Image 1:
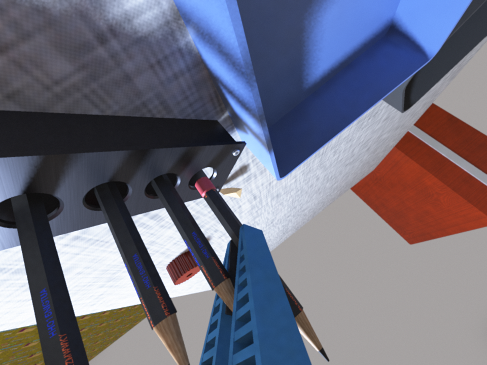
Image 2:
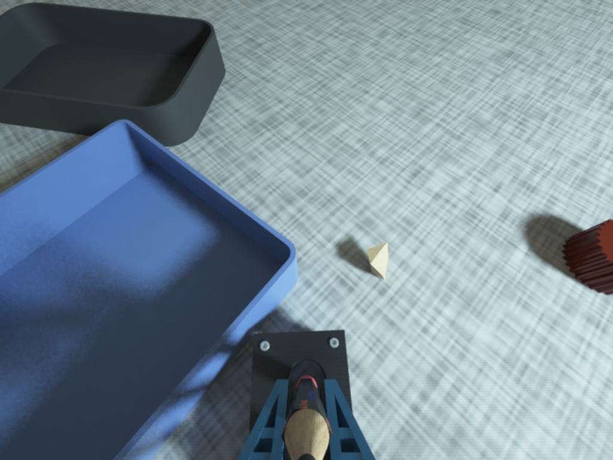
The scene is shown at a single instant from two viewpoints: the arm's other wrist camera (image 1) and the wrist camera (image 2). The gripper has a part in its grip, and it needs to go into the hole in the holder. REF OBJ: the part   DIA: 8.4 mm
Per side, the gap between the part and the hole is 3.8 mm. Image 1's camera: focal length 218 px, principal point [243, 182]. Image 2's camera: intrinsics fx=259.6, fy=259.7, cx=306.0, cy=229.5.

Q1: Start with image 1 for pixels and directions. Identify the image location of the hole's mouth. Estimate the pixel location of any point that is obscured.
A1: [202, 179]
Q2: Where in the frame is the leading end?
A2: [201, 181]
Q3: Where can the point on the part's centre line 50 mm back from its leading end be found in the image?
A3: [255, 258]
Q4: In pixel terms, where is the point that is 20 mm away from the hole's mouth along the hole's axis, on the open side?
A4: [222, 206]
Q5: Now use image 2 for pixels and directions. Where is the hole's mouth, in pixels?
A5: [306, 381]
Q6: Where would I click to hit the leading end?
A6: [306, 386]
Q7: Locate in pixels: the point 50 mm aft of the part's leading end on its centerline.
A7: [306, 406]
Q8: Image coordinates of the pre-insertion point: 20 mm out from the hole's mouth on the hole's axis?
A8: [306, 385]
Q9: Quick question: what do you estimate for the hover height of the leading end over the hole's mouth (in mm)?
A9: 1 mm
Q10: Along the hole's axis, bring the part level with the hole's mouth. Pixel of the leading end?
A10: [306, 386]
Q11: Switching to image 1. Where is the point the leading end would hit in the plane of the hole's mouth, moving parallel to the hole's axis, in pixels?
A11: [200, 179]
